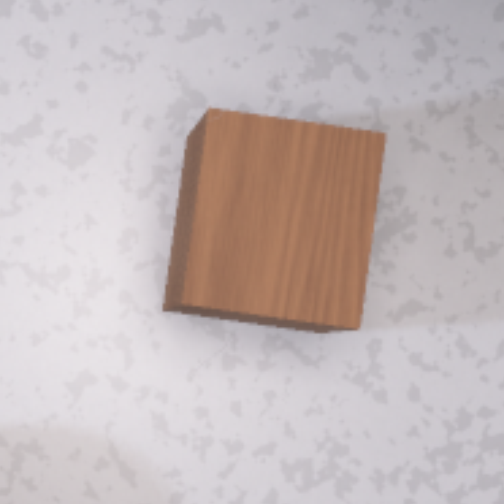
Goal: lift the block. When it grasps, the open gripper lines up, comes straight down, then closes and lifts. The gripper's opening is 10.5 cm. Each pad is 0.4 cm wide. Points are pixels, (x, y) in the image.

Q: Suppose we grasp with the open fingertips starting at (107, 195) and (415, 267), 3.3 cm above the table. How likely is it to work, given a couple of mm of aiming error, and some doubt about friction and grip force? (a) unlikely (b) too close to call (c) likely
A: c
